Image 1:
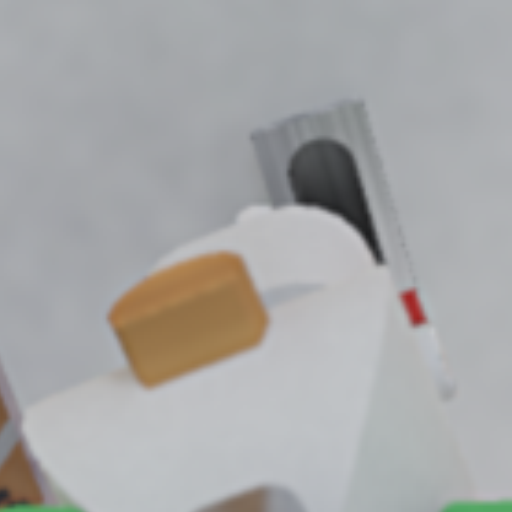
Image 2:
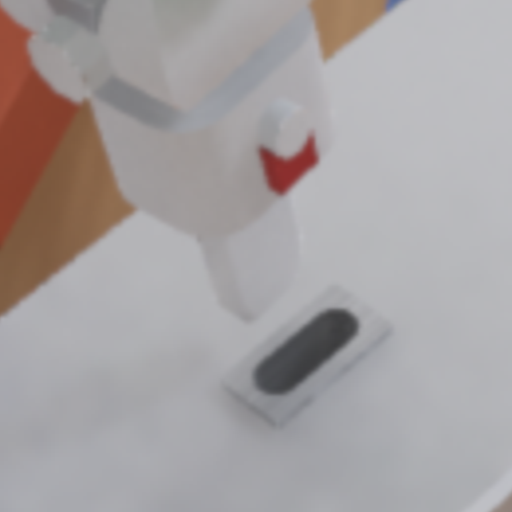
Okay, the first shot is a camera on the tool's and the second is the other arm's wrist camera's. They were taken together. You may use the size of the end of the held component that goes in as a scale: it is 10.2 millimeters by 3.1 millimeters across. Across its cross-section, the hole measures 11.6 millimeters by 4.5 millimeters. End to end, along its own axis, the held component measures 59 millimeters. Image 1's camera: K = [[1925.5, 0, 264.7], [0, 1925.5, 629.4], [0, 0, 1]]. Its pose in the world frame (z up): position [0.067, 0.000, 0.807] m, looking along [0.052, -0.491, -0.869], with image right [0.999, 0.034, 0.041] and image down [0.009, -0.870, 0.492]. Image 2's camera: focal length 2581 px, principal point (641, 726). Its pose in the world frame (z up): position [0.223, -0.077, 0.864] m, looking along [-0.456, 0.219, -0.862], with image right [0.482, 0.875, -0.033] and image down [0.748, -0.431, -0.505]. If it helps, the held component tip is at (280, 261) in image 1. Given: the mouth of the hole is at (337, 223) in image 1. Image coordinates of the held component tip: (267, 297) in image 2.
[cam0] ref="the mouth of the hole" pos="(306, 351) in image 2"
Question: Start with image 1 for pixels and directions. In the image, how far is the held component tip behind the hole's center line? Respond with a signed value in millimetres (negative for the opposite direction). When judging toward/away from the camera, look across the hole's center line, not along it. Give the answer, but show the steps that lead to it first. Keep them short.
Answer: Image 1: tip at (280, 261), hole at (337, 223)
Image 2: tip at (267, 297), hole at (306, 351)
Let g be the gap along the axis, d the offset away from image 1's camera, and s the offset to the right in image 1
s ≈ -4.1 mm
In image 1 it looks 1.4 mm out along the axis: 0.31 g + 0.95 d + 0.05 s = 1.4
In image 2 it looks 5.3 mm out along the axis: 0.64 g - 0.36 d - 0.68 s = 5.3
Solving: g = 4.1 mm, d = 0.3 mm
=> 0.3
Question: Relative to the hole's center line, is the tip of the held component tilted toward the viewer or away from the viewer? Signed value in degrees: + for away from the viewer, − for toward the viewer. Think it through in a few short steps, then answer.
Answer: If it were straight, the held component would be seen about 19° from end-on
It's seen about 19° from end-on
Its rear end leans 19 - 19 = 0°
=> 0
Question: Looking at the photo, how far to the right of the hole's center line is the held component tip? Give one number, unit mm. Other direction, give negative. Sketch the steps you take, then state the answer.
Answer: Tip at (280, 261), hole at (337, 223)
Gap along the axis ≈ 4.1 mm
Pushed straight in, it lands at (277, 241)
Its miss has a component of 62.8 px to the left
Scale that way ≈ 15.16 px/mm
Offset = 62.8 / 15.16 = 4.1 mm
=> -4.1
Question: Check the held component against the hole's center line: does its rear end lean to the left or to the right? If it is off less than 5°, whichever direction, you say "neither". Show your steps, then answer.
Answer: Tip at (280, 261)
30 mm back along its center line: (288, 459)
If it were straight, that would be at (308, 454)
The difference has a component of 21.0 px to the left
At about 19.68 px/mm, that's 21.0 / 19.68 = 1.1 mm
Its rear end leans asin(1.1 / 30) = 2° that way, so its tip points to the right
=> neither
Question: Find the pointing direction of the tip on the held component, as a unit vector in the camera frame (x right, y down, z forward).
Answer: [-0.01, -0.50, 0.87]
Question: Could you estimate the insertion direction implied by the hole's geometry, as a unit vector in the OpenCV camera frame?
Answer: [-0.04, -0.49, 0.87]
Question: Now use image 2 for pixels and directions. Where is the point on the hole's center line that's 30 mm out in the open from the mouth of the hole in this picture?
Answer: (251, 113)
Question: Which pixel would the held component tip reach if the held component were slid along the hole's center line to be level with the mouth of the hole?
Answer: (274, 327)
